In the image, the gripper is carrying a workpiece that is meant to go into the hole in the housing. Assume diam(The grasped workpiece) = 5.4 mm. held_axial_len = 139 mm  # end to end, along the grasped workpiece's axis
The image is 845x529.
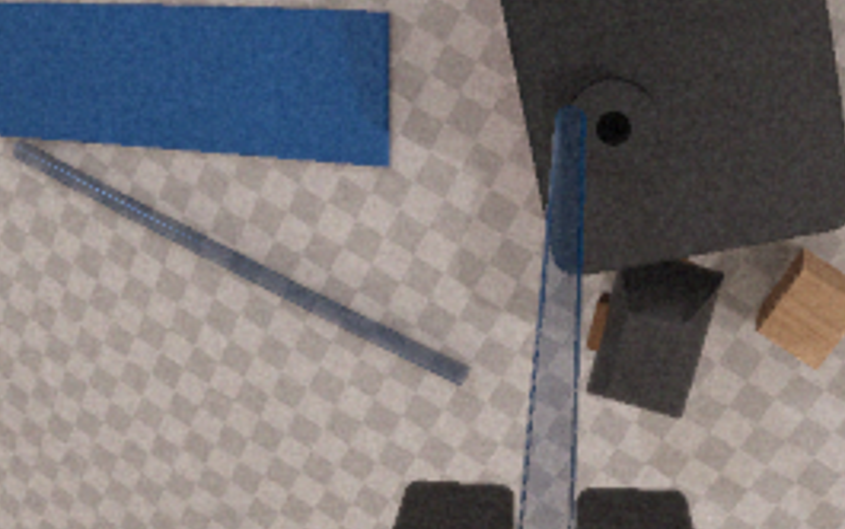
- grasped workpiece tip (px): (570, 119)
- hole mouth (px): (613, 128)
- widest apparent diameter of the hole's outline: 36 px
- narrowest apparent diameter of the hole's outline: 35 px
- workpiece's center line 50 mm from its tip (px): (563, 247)
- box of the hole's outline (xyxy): [595, 111, 631, 146]
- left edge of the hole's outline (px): (595, 128)
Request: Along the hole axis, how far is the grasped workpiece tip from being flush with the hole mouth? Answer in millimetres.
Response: Hard to tell when looking along the axis: roughly 2 to 24 mm. A look from the side would settle it.
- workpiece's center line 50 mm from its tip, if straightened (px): (569, 191)
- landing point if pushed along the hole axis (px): (571, 110)
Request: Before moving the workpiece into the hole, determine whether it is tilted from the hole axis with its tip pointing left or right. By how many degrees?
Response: right, 1 deg
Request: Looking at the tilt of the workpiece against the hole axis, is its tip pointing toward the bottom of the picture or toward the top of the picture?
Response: up
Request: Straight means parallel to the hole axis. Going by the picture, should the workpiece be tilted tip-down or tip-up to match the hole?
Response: tip-down
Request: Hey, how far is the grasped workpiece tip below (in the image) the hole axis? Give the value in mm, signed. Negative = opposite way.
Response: -3.3
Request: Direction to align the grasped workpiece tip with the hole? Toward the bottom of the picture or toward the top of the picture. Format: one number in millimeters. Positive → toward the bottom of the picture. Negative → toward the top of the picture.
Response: 3.3
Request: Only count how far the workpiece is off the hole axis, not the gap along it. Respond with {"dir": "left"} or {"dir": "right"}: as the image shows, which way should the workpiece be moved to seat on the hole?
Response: {"dir": "right"}
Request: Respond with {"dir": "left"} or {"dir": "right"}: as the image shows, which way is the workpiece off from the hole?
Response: {"dir": "left"}
